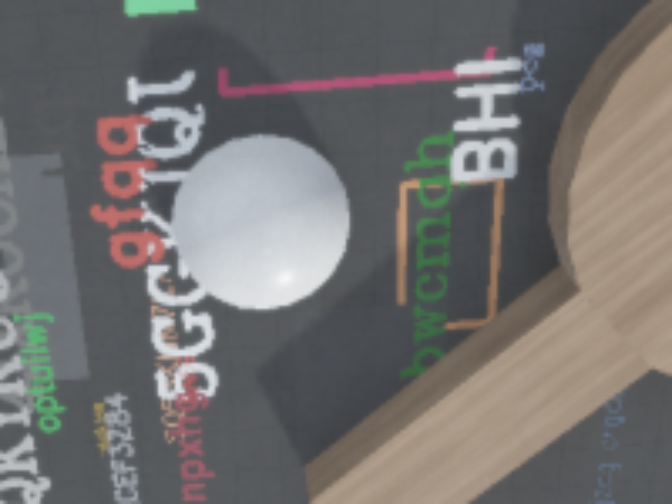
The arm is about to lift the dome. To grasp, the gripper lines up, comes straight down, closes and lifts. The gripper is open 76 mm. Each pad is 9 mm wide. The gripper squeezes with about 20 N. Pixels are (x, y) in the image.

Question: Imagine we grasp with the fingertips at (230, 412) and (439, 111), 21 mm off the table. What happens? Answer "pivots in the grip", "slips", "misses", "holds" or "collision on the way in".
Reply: misses
